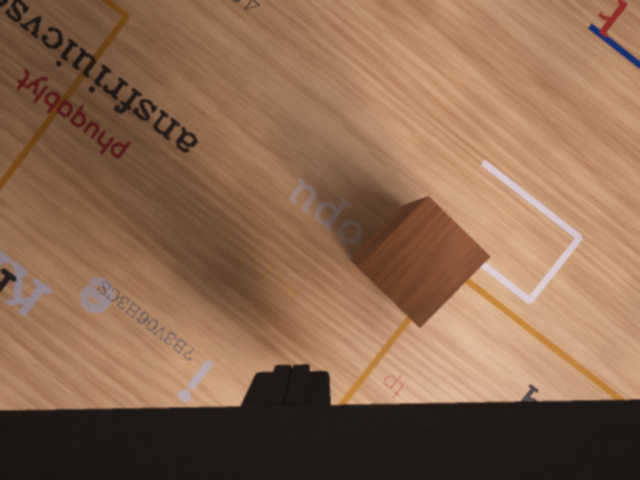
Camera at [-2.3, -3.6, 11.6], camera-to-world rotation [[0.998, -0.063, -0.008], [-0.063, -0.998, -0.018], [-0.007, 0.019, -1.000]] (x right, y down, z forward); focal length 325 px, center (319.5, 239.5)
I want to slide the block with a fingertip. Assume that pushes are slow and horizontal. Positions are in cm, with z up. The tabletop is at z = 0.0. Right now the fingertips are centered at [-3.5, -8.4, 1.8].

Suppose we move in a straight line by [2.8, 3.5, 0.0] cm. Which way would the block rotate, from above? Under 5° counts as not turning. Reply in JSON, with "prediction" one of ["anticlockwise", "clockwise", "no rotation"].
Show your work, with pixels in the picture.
The push goes from [293, 394] to [378, 275].
In the picture, it goes mostly up.
The center of mass is at [410, 258].
The push's line passes left of the center of mass.
Pushing up, left of the center of mass, turns it clockwise.
Answer: {"prediction": "clockwise"}

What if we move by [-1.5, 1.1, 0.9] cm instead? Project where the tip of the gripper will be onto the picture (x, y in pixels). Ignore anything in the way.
[233, 374]
